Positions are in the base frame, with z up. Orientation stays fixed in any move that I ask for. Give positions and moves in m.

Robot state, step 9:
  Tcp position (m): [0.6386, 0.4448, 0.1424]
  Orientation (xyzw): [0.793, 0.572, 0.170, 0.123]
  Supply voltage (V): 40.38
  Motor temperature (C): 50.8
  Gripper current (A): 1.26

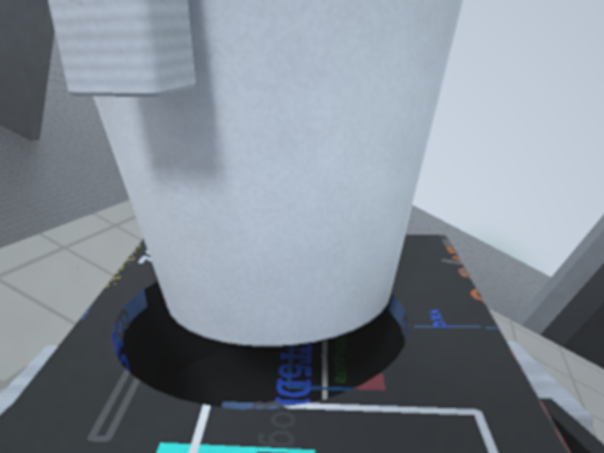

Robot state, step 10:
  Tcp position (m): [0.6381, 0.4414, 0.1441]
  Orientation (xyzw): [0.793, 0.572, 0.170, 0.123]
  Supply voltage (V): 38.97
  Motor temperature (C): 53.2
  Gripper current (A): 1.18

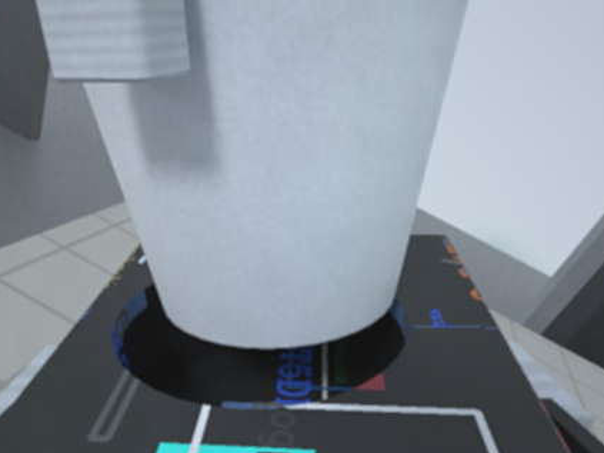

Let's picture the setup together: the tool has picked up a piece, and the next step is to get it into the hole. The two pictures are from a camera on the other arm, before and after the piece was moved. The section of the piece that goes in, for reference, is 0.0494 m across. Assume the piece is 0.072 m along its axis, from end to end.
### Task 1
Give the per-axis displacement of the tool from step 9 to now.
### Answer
[-0.0005, -0.0034, 0.0017]

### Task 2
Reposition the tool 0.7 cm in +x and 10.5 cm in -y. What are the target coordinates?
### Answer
[0.6451, 0.3364, 0.1441]
